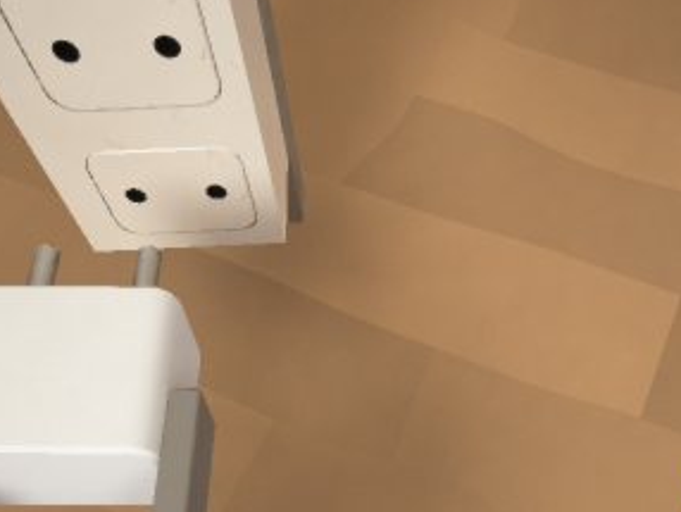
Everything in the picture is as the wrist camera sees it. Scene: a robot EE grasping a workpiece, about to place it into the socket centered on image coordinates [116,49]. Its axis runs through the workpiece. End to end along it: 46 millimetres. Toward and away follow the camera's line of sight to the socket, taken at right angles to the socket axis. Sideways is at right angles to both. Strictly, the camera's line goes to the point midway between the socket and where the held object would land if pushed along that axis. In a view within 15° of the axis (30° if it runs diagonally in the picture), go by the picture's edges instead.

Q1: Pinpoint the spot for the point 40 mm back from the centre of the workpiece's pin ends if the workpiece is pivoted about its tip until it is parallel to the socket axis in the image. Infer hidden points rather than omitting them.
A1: [69, 447]
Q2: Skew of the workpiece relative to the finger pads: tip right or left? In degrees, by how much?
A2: 0°
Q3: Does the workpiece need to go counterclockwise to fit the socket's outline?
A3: Yes
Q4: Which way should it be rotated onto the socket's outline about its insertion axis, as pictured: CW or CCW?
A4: CCW
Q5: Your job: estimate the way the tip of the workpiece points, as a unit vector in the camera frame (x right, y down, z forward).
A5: [-0.01, -0.90, 0.44]
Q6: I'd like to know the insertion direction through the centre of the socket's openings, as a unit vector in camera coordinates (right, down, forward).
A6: [-0.04, -0.91, 0.42]
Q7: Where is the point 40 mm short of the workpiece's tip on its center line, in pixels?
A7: [60, 446]
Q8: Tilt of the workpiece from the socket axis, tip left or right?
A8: right
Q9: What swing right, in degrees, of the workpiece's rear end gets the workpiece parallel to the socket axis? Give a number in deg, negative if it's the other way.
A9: 2
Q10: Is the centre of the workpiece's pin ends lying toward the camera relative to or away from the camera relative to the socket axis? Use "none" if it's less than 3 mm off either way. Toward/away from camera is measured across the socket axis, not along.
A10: away
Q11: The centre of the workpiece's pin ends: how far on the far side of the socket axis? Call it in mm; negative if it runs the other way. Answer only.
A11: 17.0
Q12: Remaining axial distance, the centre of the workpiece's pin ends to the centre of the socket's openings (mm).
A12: 33.5 mm
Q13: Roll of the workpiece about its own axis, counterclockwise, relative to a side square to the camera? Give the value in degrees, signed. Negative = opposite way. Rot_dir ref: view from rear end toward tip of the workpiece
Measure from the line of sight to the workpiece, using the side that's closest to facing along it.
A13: 24
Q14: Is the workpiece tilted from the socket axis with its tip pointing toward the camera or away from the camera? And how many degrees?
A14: 0°
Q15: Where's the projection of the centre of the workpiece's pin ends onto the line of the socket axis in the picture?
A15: [93, 188]
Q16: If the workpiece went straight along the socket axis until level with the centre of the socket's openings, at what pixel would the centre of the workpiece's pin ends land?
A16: [120, 119]
